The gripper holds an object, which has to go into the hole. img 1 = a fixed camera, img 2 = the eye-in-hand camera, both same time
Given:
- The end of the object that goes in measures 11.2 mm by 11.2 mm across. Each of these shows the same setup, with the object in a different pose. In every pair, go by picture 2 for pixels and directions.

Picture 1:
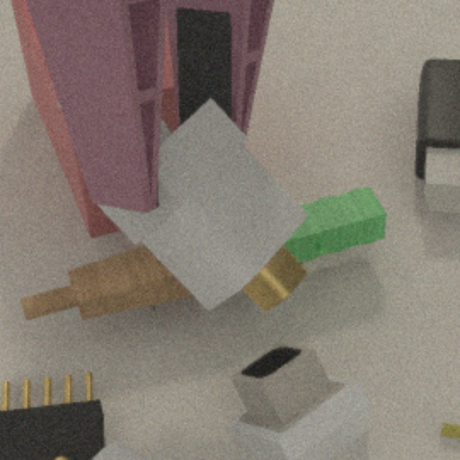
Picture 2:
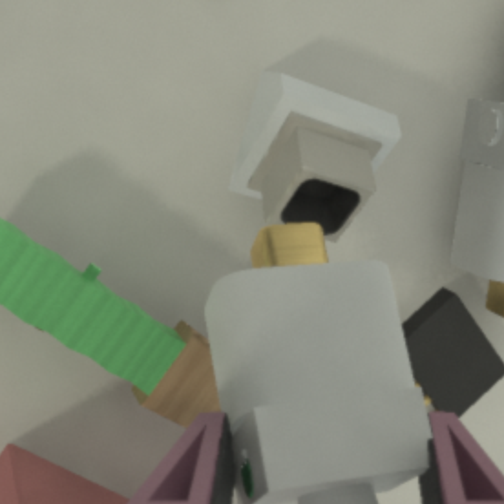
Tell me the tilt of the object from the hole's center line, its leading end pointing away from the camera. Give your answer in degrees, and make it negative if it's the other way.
-19

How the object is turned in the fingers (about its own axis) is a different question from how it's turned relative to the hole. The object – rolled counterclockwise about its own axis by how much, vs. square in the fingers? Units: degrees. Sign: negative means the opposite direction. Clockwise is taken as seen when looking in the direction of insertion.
-16

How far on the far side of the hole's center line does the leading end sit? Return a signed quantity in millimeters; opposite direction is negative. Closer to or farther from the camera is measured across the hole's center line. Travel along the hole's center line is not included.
-7.8

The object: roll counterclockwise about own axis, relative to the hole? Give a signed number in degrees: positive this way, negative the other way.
+16

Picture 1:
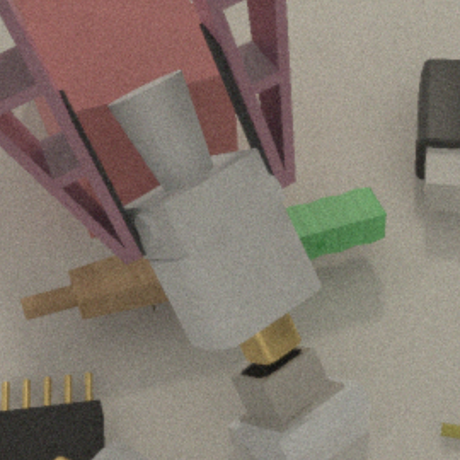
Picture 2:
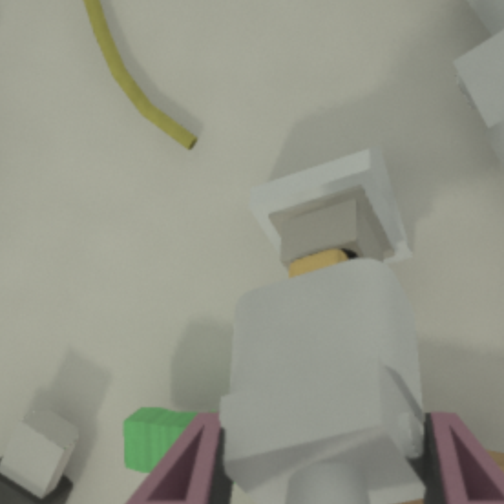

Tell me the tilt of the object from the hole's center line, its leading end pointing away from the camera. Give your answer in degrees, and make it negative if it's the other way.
-1

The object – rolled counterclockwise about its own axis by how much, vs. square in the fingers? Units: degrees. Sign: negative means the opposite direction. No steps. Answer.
+23

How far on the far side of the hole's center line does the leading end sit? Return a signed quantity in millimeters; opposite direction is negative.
-4.7

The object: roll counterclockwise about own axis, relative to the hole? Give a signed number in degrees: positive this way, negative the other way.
+1
